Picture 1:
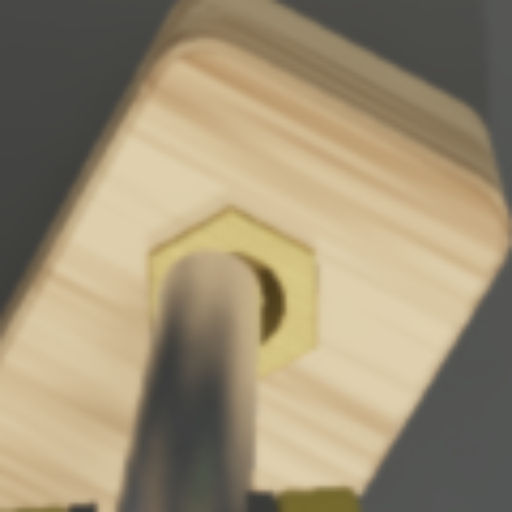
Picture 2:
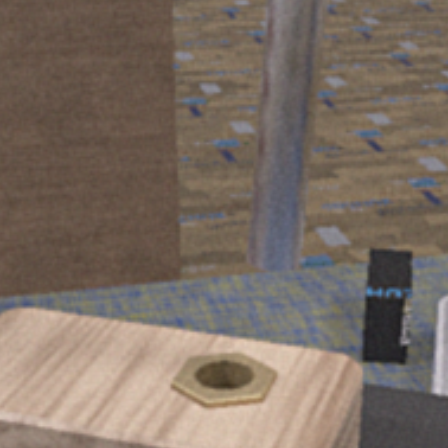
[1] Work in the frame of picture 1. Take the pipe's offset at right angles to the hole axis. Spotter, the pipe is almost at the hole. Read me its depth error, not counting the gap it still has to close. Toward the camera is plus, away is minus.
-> +10.3 mm

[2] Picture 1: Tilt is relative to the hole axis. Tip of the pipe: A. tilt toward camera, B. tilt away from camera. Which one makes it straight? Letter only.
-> A

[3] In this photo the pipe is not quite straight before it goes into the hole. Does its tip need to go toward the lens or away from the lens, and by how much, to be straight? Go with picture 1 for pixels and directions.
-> Toward the lens, 4.0°

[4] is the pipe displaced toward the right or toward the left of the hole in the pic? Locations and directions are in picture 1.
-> toward the left

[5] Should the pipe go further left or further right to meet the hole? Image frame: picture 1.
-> right
